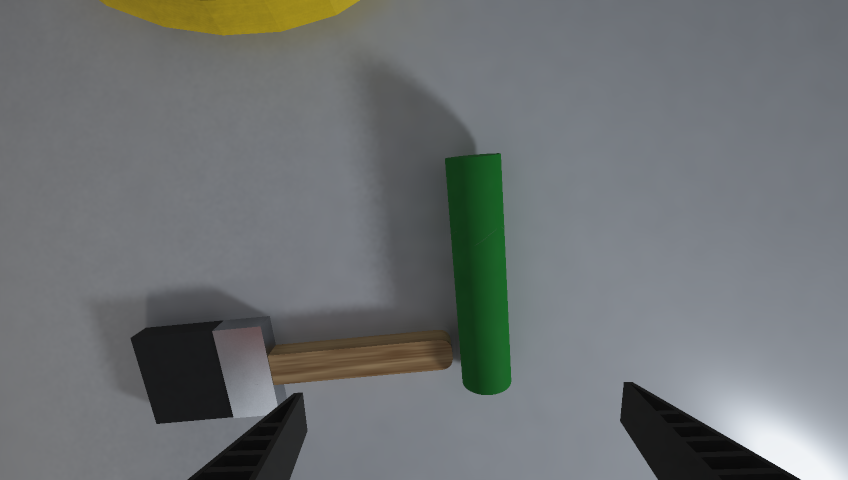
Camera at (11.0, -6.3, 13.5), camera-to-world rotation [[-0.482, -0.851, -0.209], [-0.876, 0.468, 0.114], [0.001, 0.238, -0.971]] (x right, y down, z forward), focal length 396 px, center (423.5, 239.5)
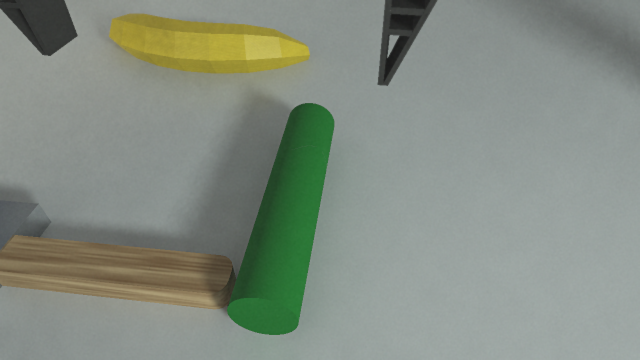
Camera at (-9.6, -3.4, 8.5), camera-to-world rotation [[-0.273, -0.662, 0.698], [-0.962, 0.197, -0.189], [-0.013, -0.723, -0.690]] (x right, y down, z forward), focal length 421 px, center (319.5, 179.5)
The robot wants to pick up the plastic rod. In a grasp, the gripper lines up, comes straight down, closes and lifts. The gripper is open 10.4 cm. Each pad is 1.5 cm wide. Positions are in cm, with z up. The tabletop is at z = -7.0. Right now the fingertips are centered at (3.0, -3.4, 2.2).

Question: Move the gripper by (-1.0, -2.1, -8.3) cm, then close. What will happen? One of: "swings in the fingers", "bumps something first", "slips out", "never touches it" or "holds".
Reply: holds

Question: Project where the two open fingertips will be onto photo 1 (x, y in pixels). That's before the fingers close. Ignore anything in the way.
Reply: (393, 306) and (589, 300)

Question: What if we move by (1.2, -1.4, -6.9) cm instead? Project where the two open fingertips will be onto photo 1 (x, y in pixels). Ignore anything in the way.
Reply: (356, 287) and (569, 279)

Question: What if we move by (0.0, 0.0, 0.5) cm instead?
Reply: (300, 423) and (630, 412)

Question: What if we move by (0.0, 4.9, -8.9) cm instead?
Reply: (277, 344) and (462, 337)

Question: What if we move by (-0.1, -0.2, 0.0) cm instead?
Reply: (312, 410) and (629, 400)

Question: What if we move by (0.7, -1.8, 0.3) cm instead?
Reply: (338, 375) and (671, 364)

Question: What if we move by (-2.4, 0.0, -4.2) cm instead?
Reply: (362, 390) and (596, 383)

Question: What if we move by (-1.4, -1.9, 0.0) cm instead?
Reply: (377, 419) and (692, 410)
